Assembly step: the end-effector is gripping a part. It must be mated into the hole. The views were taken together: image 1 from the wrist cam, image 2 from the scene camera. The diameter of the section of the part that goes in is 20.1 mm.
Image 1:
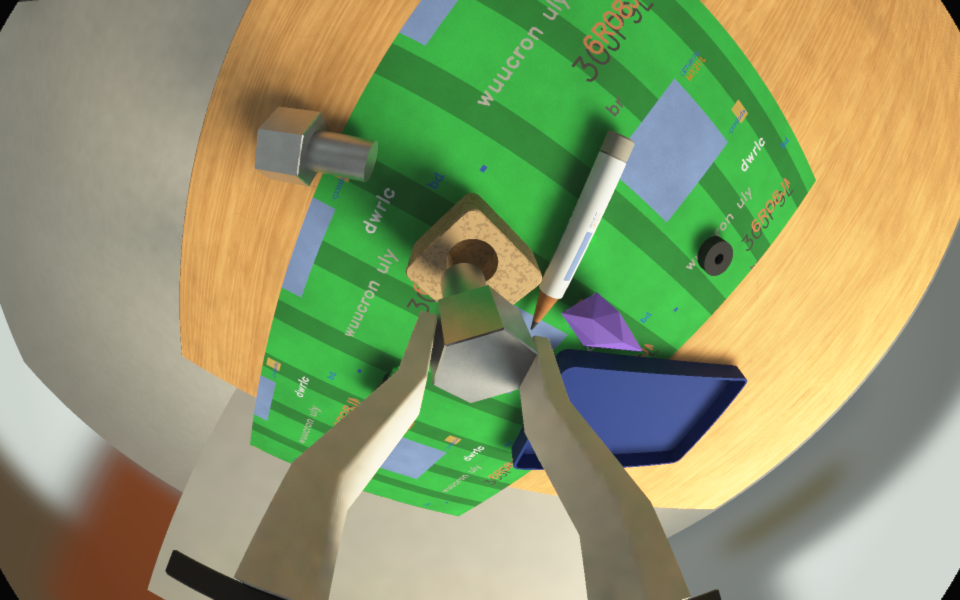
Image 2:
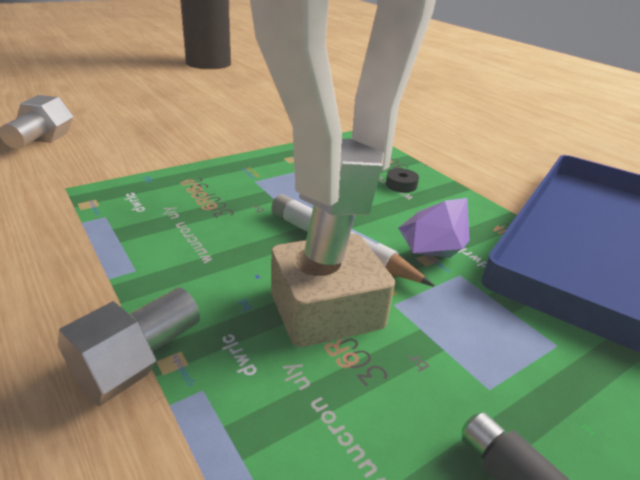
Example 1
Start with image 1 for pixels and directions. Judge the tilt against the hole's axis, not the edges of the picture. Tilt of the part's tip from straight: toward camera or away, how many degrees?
Toward, 4°
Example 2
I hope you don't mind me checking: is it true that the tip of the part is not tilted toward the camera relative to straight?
No
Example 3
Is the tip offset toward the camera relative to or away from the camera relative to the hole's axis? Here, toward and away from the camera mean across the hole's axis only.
Away
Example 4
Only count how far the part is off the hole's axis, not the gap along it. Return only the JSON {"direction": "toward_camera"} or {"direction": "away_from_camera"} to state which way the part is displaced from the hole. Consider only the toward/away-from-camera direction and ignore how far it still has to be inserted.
{"direction": "away_from_camera"}
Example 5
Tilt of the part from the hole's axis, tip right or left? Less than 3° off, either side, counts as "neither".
Left
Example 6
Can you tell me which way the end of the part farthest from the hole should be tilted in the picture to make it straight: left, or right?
Left
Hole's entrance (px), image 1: [472, 262]
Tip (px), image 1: [462, 282]
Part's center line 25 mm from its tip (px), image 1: [471, 317]
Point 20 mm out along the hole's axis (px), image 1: [473, 284]
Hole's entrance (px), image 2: [317, 261]
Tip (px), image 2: [324, 253]
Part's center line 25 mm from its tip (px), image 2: [334, 207]
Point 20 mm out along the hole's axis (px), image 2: [320, 228]
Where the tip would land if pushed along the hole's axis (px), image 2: [323, 269]
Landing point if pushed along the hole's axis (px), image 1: [462, 272]
